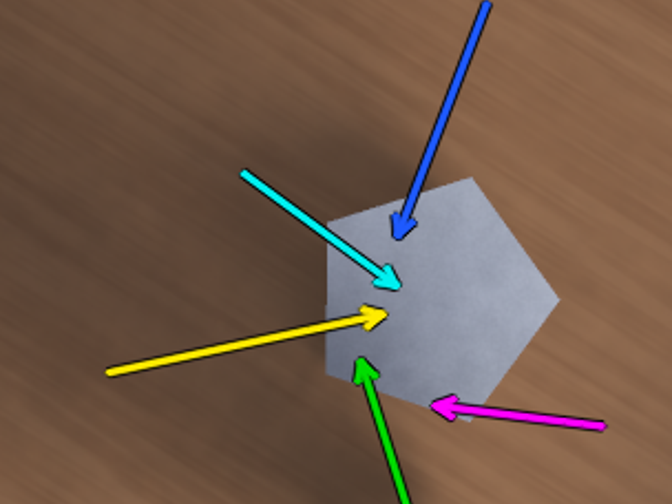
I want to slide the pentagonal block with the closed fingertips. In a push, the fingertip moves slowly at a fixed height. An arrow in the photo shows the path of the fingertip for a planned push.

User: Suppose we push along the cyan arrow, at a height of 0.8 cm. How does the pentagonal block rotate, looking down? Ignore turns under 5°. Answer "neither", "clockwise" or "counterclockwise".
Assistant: neither
